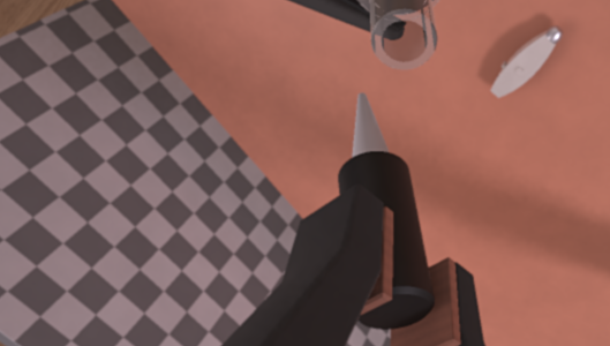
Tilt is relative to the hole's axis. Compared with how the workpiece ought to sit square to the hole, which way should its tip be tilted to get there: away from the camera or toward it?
Away from the camera

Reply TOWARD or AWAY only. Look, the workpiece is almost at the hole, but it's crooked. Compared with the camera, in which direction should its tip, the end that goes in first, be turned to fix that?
AWAY

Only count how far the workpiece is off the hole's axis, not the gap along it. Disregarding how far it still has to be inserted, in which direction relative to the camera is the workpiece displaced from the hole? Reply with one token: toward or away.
away

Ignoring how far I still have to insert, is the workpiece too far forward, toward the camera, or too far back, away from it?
It's too far back.

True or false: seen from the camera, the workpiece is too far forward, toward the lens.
False

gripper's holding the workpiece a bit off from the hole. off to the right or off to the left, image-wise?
to the left

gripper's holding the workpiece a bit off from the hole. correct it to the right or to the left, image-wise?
to the right

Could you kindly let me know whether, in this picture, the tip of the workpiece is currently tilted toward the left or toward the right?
The tip is tilted toward the left.

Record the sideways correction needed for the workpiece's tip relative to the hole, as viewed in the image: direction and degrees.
Right, 5°
